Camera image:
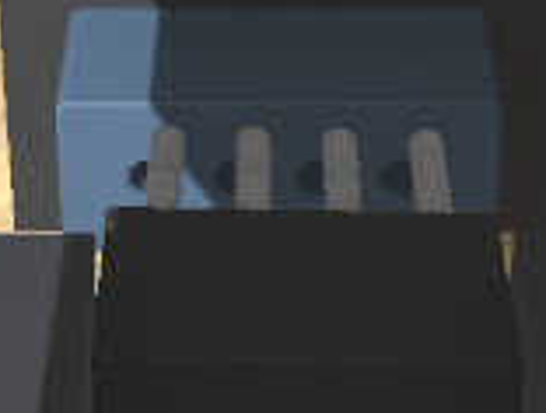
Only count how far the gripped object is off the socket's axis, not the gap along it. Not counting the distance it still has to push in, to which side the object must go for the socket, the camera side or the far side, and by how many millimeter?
To the far side, 6 mm.
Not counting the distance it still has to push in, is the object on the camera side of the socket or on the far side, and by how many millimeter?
On the camera side, 6 mm.
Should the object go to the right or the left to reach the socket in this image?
The left
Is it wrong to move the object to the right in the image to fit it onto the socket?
Yes
